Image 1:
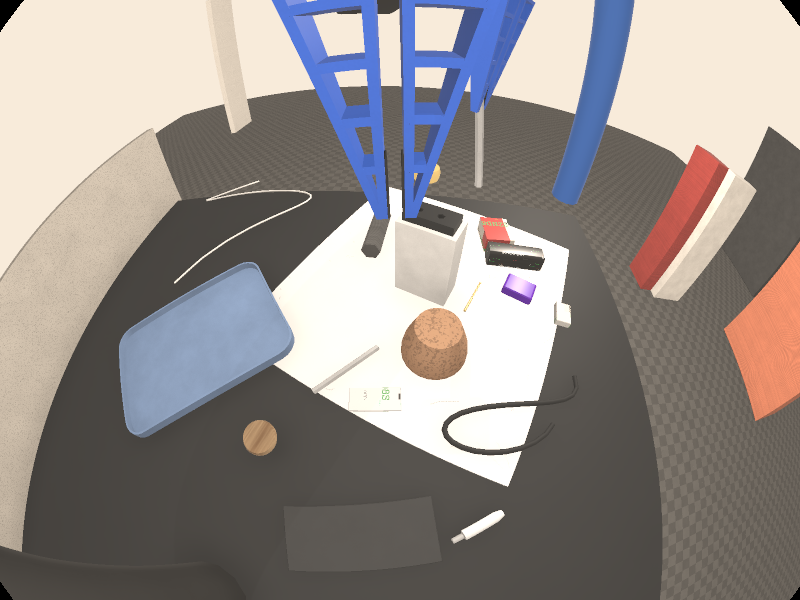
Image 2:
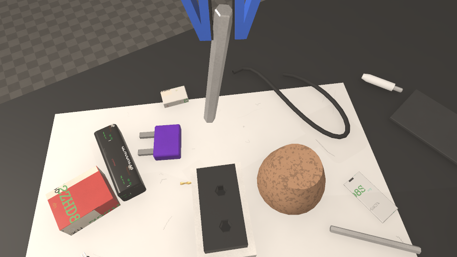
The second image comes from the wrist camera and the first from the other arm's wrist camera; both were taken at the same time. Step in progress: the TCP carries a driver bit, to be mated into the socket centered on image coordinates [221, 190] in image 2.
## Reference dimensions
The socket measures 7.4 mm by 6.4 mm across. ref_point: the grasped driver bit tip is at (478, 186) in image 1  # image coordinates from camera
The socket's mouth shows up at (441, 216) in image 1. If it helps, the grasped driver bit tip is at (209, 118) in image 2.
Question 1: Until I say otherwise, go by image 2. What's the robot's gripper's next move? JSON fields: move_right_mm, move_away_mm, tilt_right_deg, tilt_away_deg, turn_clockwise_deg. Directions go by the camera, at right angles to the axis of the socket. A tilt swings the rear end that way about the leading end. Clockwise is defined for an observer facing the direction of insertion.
{"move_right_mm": 2.7, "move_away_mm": -29.8, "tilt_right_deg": -7, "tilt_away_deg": 6, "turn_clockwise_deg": -6}
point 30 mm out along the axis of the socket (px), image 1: (444, 190)
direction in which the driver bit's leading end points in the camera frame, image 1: [0.14, 0.56, 0.82]
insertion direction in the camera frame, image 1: [-0.02, 0.61, 0.79]
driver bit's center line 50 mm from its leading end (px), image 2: (216, 67)
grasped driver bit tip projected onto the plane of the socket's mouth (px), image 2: (213, 151)
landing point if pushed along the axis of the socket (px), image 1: (470, 225)
